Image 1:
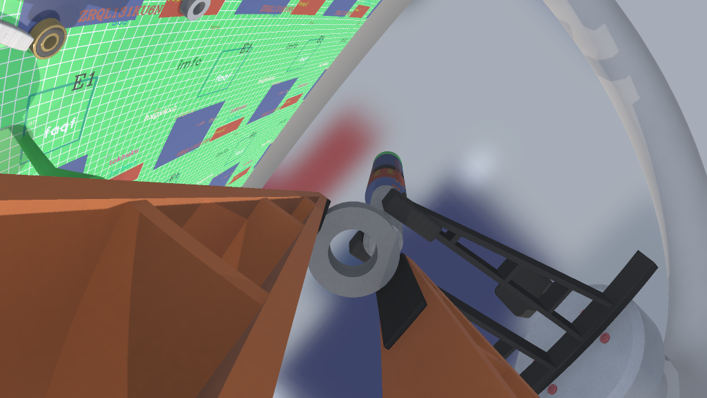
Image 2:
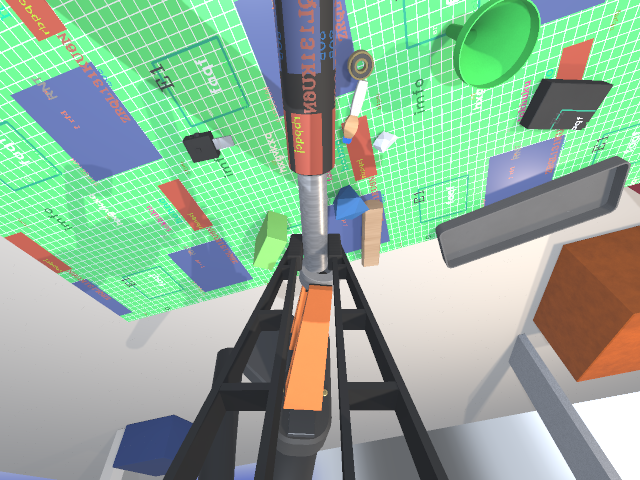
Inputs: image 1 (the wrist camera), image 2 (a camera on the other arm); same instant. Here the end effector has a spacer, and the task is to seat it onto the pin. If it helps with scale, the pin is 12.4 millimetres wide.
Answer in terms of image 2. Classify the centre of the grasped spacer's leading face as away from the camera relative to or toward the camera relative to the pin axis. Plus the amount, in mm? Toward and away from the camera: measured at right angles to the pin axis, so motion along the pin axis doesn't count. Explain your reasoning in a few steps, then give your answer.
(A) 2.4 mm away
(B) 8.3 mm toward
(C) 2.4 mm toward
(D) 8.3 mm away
Image 2: leading end at (321, 266), pin at (316, 266)
Image 1: leading end at (352, 243), pin at (382, 244)
Let g be the gap along the axis, d the offset away from image 2's camera, and s the offset to the right in image 2
s ≈ 3.1 mm
In image 2 it looks -0.4 mm out along the axis: 0.71 g - 0.71 d + 0.01 s = -0.4
In image 1 it looks -8.5 mm across the axis (right is positive): -0.81 d - 0.58 s = -8.5
Solving: g = 7.7 mm, d = 8.3 mm
=> D
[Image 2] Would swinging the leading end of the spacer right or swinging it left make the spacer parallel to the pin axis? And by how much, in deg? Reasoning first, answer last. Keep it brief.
Leading end at (321, 266)
10 mm back along its center line: (319, 277)
If it were straight, that would be at (322, 277)
The difference has a component of 2.3 px left
At about 1.67 px/mm, that's 2.3 / 1.67 = 1.4 mm
Its rear end leans asin(1.4 / 10) = 8° that way, so its leading end points right
=> left, 8°
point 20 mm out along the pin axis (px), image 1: (381, 271)
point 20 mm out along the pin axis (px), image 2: (317, 291)
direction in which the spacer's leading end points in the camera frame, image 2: [0.12, -0.77, -0.63]
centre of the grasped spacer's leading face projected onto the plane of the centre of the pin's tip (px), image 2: (321, 256)
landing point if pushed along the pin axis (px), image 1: (355, 235)
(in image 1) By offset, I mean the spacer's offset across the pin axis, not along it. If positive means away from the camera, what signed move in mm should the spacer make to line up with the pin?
+1.5 mm
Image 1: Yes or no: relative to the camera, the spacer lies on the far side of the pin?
No
